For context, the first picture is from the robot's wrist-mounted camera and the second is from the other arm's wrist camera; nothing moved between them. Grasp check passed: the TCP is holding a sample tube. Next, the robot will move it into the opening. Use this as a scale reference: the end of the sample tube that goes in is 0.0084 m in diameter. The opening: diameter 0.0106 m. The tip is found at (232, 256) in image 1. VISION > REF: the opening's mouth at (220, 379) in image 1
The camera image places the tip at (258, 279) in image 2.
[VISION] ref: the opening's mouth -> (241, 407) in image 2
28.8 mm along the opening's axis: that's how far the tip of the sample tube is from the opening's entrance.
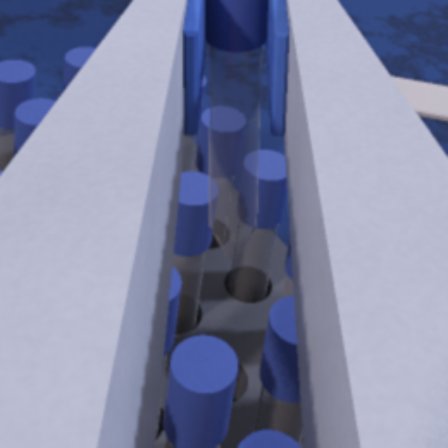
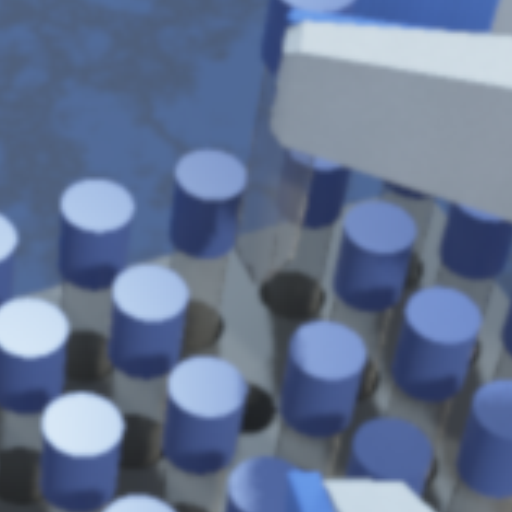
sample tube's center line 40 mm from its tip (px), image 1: (235, 61)
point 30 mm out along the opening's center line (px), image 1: (240, 255)
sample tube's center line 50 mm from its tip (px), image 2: (308, 21)
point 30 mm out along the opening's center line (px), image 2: (265, 267)
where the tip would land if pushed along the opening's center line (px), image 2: (234, 413)
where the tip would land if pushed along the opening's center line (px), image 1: (214, 375)

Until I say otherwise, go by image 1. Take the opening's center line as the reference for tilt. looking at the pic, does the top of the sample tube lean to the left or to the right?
left

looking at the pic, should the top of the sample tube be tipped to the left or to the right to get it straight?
right

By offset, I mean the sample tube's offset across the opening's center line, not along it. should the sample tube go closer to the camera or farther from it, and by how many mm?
closer to the camera, 1 mm

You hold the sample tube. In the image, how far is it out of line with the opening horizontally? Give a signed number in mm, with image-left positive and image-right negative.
+1 mm

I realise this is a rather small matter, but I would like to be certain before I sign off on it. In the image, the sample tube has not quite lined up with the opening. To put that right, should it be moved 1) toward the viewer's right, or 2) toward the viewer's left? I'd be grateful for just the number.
1

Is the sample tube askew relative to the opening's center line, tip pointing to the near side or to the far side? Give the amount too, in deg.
far side, 1.2°

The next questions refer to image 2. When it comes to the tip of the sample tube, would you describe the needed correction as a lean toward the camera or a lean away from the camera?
Toward

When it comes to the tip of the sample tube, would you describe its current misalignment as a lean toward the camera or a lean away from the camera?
Away
